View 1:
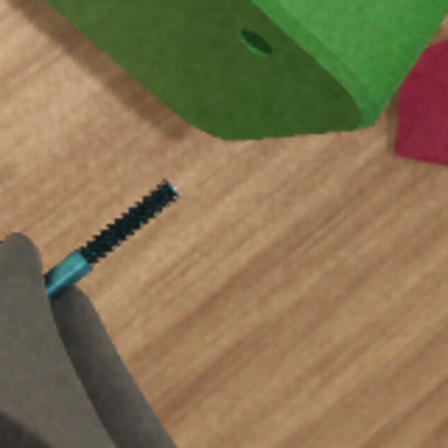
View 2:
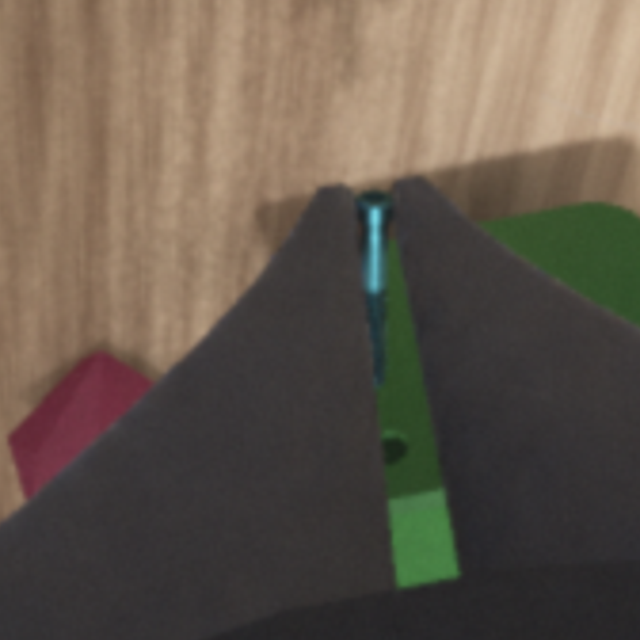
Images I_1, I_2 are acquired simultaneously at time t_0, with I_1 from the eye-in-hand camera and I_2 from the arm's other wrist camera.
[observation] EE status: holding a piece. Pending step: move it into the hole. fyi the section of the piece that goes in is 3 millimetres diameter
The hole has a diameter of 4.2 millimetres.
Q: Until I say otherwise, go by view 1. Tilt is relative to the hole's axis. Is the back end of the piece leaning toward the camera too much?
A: No

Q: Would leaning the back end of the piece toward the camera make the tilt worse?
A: No

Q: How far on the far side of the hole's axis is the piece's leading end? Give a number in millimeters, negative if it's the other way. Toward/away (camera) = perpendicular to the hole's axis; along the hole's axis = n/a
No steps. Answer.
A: -7

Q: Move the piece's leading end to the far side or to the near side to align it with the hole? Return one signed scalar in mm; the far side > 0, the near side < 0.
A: 7

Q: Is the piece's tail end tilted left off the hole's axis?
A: yes

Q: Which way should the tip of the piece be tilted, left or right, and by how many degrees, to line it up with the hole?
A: Left, 16 degrees
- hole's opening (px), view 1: (255, 43)
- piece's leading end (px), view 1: (172, 187)
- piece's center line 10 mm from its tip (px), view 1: (99, 246)
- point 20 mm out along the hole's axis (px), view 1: (159, 179)
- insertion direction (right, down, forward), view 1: [0.58, -0.78, 0.23]
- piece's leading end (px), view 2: (372, 380)
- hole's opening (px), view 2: (390, 448)
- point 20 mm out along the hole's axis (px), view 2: (364, 345)
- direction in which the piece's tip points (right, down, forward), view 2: [-0.02, 0.95, 0.31]
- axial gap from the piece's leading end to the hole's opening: 22 mm
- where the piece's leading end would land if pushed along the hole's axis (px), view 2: (401, 493)
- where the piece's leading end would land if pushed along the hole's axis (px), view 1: (282, 32)

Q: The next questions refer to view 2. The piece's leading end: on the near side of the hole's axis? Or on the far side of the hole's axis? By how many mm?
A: 7 mm to the near side

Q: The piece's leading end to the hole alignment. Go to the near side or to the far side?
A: far side
